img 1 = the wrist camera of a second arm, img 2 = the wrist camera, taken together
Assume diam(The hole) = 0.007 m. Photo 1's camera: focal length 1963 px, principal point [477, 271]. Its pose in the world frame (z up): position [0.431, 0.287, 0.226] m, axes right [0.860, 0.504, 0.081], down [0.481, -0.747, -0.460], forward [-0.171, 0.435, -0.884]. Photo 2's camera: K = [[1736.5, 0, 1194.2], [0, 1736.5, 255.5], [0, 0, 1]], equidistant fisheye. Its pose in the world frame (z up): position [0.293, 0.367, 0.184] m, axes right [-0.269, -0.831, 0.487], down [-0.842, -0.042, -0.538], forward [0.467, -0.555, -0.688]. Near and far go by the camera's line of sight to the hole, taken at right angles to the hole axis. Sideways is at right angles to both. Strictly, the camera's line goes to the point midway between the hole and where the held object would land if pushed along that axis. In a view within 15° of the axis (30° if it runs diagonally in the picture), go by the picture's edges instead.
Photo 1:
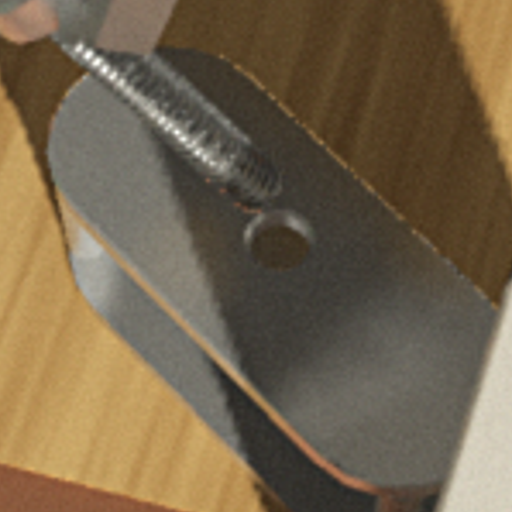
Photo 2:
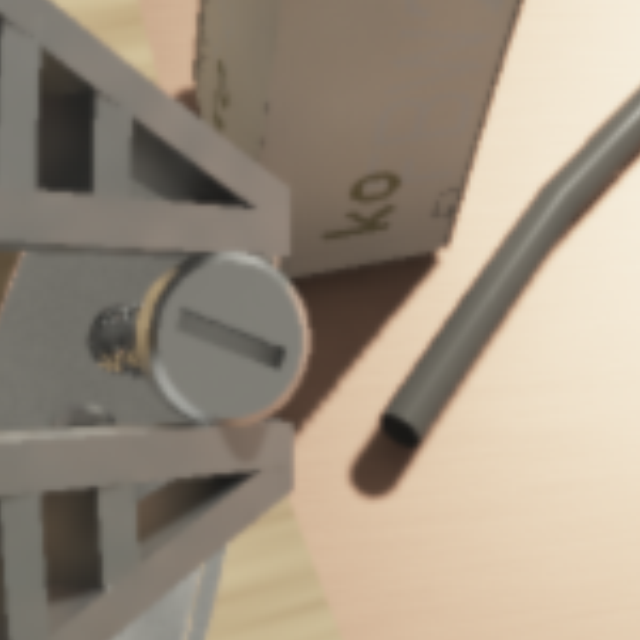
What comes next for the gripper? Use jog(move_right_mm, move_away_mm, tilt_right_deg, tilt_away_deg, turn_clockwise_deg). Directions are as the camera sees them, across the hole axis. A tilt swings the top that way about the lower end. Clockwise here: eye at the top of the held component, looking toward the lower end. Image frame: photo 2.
jog(-4.1, -0.2, -10, 30, 0)
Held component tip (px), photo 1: [261, 189]
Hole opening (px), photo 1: [279, 239]
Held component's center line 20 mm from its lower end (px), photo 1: [150, 87]
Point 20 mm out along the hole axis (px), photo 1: [278, 149]
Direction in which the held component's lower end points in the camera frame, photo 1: [0.45, 0.46, 0.76]
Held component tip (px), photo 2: [118, 340]
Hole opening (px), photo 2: [81, 440]
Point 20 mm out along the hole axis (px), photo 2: [72, 332]
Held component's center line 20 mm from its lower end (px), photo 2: [165, 340]
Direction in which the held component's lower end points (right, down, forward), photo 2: [-0.72, 0.04, 0.69]
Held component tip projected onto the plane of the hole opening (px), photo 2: [122, 436]
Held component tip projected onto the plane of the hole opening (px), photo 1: [263, 268]
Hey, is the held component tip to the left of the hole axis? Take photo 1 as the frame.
Yes
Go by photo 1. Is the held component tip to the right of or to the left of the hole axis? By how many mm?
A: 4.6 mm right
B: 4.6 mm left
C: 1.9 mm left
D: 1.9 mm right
C
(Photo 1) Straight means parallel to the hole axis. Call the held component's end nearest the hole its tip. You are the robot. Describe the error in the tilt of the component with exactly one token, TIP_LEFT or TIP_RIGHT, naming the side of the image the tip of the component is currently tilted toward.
TIP_RIGHT
